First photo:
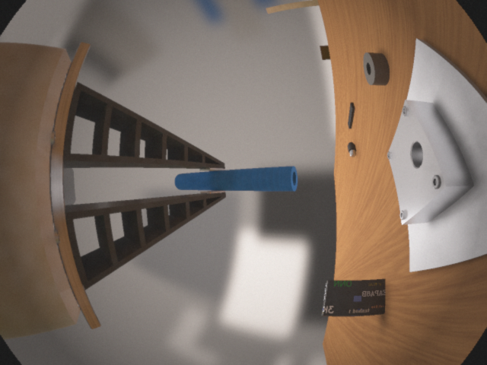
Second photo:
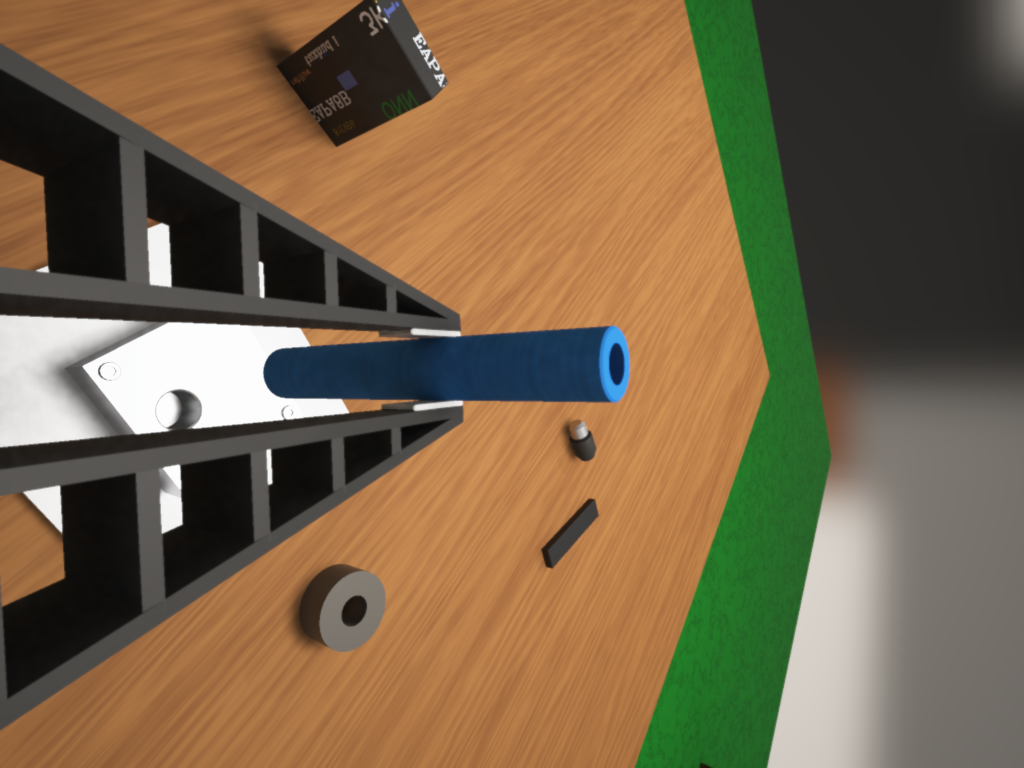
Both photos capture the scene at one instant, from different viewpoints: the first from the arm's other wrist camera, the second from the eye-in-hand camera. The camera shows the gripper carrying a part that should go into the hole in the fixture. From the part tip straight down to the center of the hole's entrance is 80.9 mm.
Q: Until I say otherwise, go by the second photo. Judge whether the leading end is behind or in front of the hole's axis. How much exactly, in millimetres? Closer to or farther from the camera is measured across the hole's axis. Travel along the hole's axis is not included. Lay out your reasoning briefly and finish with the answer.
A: The second photo: leading end at (285, 373), hole at (179, 410)
The first photo: leading end at (294, 178), hole at (416, 154)
Let g be the gap along the axis, d the offset away from the second photo's camera, and s the offset downward in the second photo
s ≈ -12.9 mm
In the second photo it looks 26.2 mm out along the axis: 0.33 g + 0.94 d + 0.07 s = 26.2
In the first photo it looks 68.2 mm out along the axis: 0.85 g + 0.53 d + 0.03 s = 68.2
Solving: g = 80.3 mm, d = 0.6 mm
So: Behind, 0.6 mm
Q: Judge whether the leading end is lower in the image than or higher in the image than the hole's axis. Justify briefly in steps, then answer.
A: Leading end at (285, 373), hole at (179, 410)
Gap along the axis ≈ 80.9 mm
Pushed straight in, it lands at (181, 377)
Its miss has a component of 32.9 px toward the top of the picture
Scale that way ≈ 2.55 px/mm
Offset = 32.9 / 2.55 = 12.9 mm
So: Higher
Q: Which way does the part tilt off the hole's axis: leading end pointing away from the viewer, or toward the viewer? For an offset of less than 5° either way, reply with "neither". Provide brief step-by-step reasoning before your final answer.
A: If it were straight, the part would be seen about 28° from end-on
It's seen about 36° from end-on
Its back end leans 36 - 28 = 8° away from the viewer, so its leading end points toward the viewer
So: Toward
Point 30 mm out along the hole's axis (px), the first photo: (375, 154)
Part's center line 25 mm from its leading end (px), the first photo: (257, 179)
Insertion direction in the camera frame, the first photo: [0.91, -0.02, -0.42]
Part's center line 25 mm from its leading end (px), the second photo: (342, 371)
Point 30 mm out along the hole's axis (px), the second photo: (211, 412)
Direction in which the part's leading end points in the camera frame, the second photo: [-0.85, 0.01, 0.53]
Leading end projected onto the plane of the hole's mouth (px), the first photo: (416, 176)
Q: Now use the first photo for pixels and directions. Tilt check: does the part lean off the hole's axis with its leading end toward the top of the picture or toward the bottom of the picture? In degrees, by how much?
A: 0°
